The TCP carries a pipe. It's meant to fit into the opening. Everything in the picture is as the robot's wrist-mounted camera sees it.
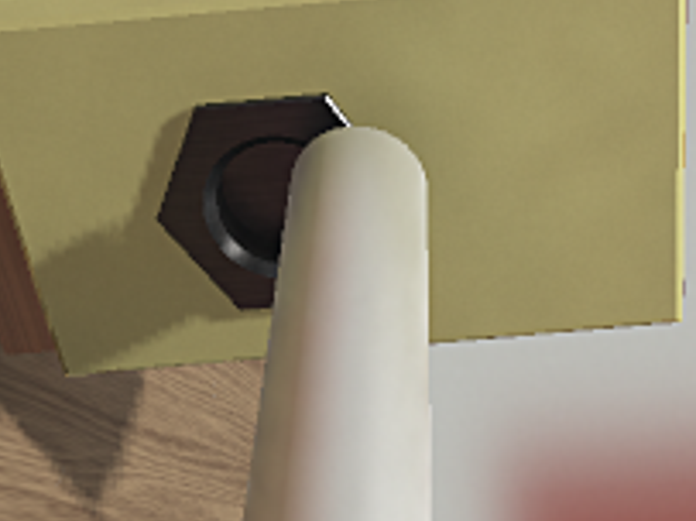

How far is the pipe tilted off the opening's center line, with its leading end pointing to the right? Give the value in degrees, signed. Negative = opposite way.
-1

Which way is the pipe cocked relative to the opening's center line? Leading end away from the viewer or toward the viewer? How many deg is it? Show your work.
If it were straight, the pipe would be seen about 24° from end-on
It's seen about 28° from end-on
Its back end leans 28 - 24 = 4° away from the viewer, so its leading end points toward the viewer
Answer: 4° toward

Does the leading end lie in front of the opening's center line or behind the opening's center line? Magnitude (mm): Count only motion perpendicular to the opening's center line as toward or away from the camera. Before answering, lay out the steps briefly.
Leading end at (359, 190), opening at (281, 210)
Gap along the axis ≈ 8.0 mm
Pushed straight in, it lands at (361, 170)
Its miss has a component of 53.7 px toward the viewer
Scale that way ≈ 5.33 px/mm
Offset = 53.7 / 5.33 = 10.1 mm
Answer: 10.1 mm in front

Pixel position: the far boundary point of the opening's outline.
(273, 268)

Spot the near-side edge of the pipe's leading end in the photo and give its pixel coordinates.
(370, 127)

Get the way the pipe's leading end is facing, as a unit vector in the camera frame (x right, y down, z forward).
[-0.05, -0.68, 0.73]

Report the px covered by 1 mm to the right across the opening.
5.8
